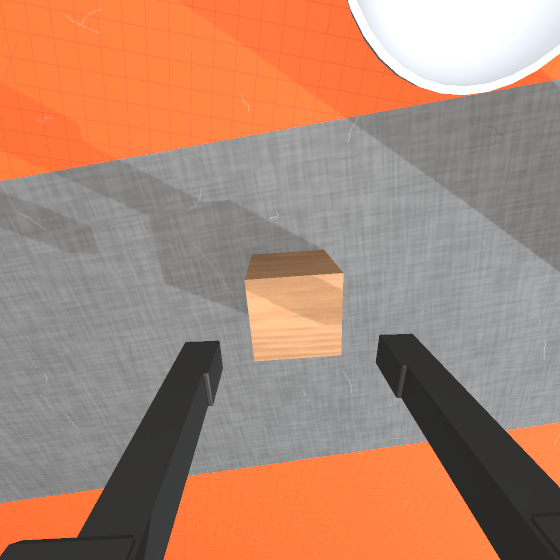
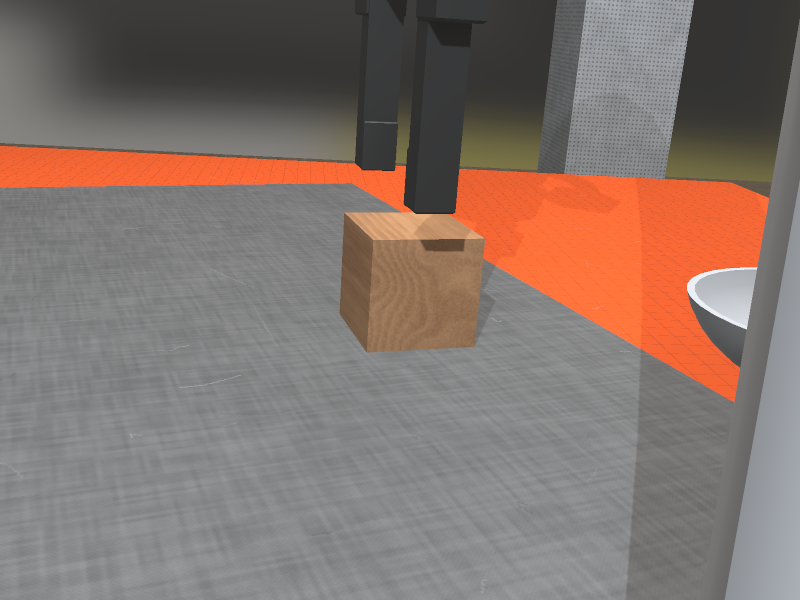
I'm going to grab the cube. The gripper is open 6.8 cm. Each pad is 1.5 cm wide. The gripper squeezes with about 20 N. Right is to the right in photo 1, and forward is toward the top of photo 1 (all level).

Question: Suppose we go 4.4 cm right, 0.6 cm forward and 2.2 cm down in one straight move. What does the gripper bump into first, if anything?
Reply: The cube
